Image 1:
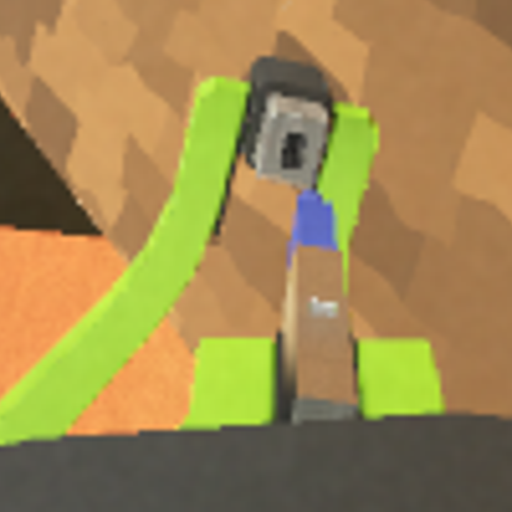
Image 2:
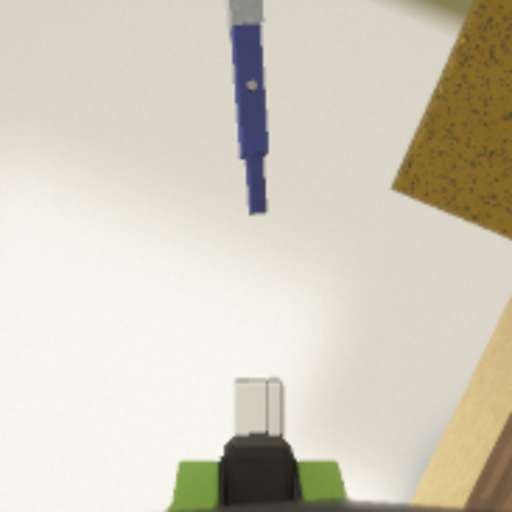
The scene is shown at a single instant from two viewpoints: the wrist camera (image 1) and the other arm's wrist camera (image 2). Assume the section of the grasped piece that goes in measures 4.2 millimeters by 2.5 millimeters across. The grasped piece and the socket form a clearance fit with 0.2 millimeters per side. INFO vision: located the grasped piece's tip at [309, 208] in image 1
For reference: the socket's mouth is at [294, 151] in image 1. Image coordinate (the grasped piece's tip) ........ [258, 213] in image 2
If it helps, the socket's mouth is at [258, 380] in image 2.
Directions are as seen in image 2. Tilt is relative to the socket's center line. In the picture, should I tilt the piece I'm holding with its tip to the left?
Yes
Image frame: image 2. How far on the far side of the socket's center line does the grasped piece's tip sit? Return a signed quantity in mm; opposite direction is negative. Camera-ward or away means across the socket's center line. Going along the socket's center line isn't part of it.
0.0
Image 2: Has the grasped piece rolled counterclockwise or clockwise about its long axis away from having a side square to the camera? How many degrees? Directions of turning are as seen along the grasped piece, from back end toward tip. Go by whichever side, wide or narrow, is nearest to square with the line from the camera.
Hard to tell from this view: somewhere between 34.0 degrees clockwise and 12.0 degrees counterclockwise. A closer look or another angle would help.
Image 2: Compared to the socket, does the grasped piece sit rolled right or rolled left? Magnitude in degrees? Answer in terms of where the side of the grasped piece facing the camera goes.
Unclear from this view: probably between 5.0 degrees left and 32.0 degrees right. I'd look again from closer, or from another side.
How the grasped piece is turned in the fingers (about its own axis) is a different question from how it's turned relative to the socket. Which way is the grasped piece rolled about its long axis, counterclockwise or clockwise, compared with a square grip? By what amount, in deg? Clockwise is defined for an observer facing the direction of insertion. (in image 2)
Hard to tell from this view: probably between 12.0 degrees clockwise and 24.0 degrees counterclockwise. I'd look again from closer, or from another side.
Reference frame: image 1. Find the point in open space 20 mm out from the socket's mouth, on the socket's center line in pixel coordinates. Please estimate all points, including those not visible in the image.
[306, 196]
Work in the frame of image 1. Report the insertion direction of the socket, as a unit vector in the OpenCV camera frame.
[-0.05, -0.28, 0.96]
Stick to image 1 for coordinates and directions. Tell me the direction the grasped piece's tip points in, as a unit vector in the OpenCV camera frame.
[0.02, -0.27, 0.96]
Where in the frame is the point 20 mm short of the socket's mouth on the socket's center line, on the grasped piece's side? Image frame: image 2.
[257, 247]
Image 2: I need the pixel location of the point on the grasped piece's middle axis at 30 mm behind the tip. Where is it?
[243, 3]
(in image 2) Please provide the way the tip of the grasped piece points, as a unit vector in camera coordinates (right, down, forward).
[0.08, 0.99, 0.13]
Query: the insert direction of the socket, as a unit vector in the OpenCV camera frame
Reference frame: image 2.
[0.01, 0.99, 0.14]
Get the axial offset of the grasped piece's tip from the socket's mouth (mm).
25.0 mm
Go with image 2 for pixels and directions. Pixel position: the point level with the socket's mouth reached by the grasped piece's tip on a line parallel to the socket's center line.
[258, 380]
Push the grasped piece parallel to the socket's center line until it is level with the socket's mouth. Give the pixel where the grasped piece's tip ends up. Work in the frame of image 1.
[294, 151]
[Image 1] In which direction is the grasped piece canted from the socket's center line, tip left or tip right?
Right
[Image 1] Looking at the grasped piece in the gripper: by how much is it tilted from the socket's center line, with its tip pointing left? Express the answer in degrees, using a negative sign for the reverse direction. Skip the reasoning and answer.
-3.4
